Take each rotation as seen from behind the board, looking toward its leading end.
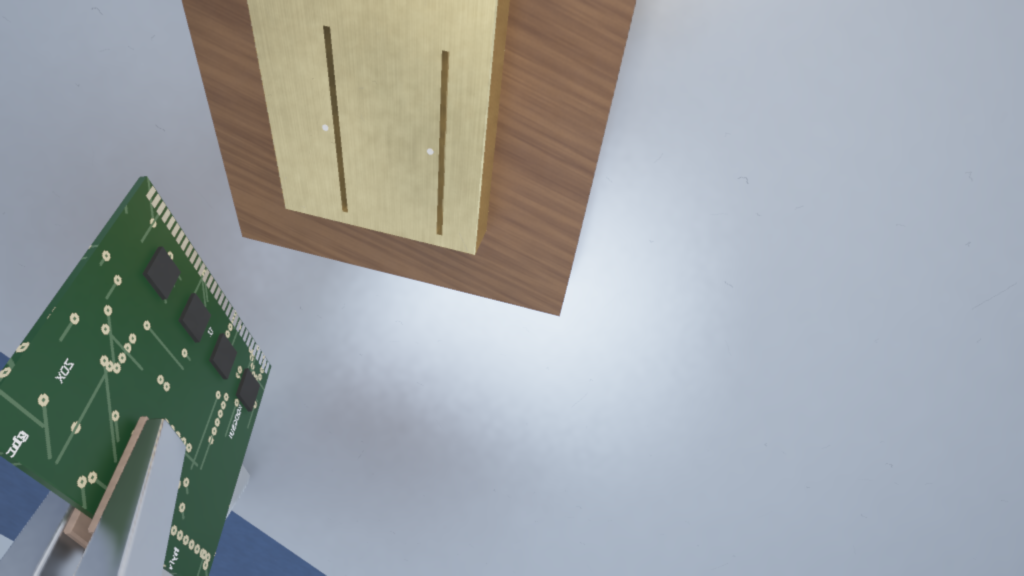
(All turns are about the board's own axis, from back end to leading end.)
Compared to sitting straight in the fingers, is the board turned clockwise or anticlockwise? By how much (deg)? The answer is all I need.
5° anticlockwise
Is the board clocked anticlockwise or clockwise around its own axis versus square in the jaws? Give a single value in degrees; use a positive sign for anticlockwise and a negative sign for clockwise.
5
